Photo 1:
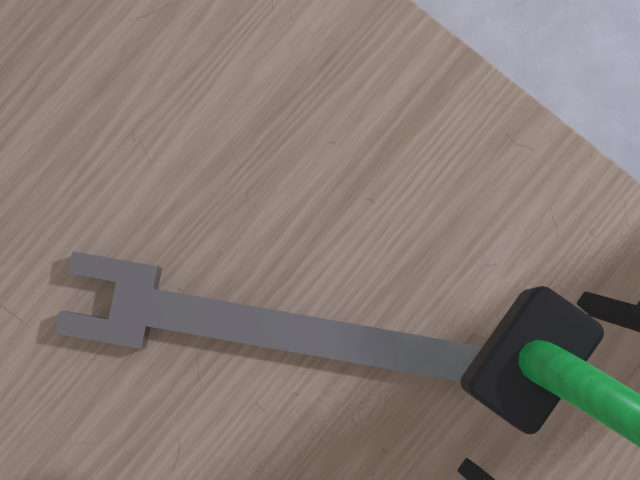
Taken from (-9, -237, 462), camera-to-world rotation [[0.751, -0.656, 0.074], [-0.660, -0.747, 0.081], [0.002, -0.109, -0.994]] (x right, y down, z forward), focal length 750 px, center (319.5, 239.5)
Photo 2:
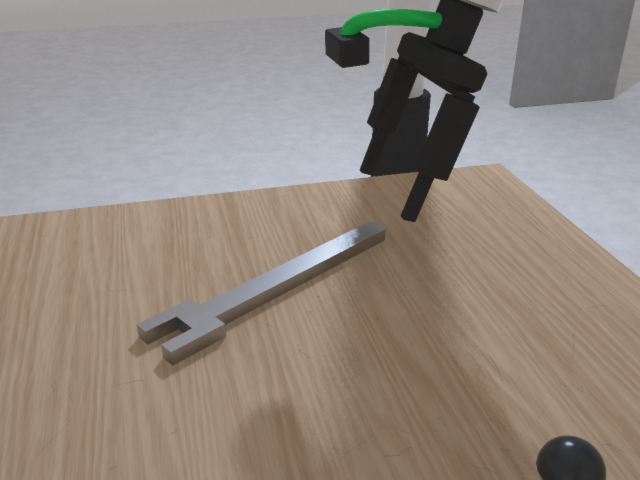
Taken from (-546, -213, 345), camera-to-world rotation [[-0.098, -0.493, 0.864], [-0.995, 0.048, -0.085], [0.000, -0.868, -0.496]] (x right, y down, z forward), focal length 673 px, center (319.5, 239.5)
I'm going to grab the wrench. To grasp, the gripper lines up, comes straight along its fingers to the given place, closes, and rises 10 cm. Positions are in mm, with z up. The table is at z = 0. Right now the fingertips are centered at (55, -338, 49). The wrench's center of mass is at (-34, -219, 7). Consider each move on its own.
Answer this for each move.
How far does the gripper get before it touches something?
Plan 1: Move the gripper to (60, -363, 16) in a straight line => All the way
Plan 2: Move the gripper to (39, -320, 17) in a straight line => All the way
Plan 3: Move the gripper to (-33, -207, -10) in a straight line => About 134 mm
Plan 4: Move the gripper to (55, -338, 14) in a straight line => All the way
